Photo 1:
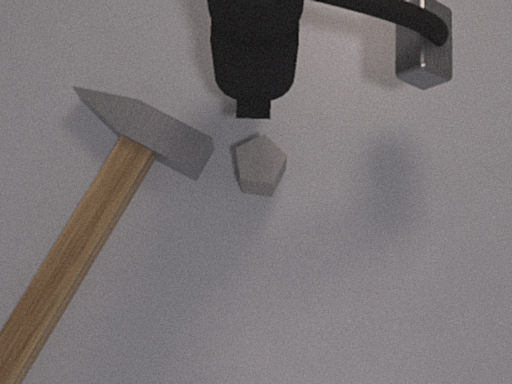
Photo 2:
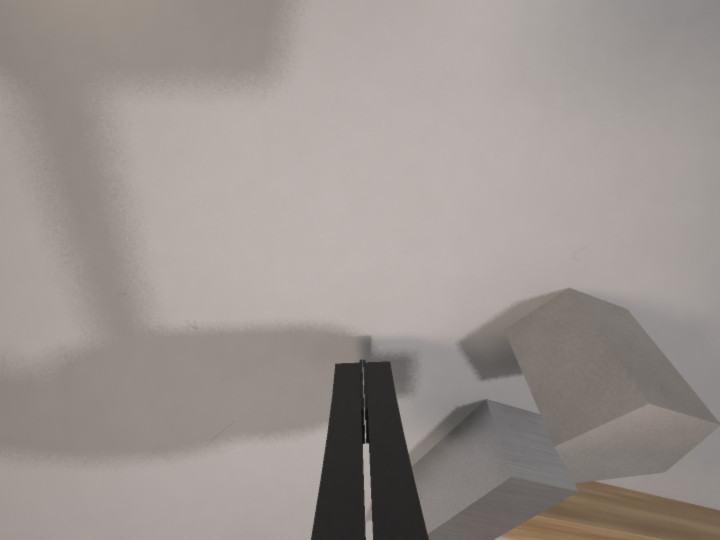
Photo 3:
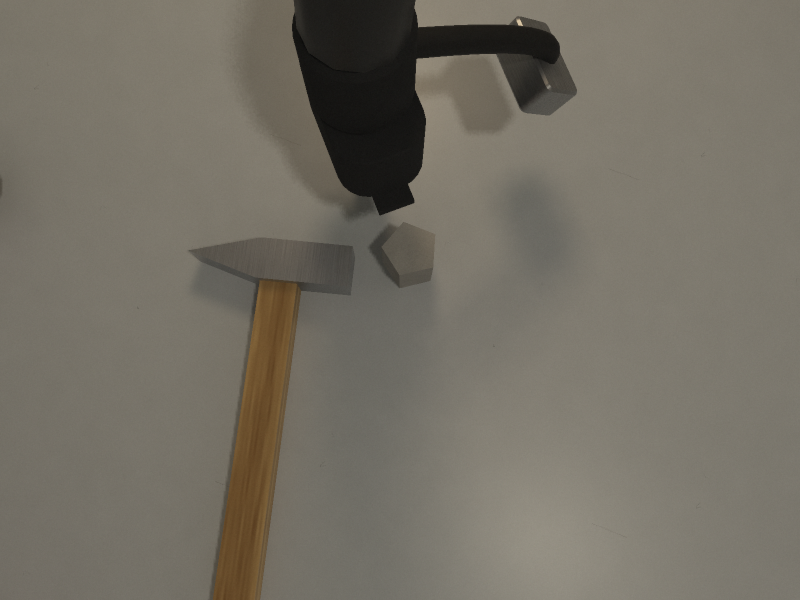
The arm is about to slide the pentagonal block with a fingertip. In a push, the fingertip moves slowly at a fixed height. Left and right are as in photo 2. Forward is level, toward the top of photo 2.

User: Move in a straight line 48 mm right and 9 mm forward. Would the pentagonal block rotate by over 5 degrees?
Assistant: Yes.
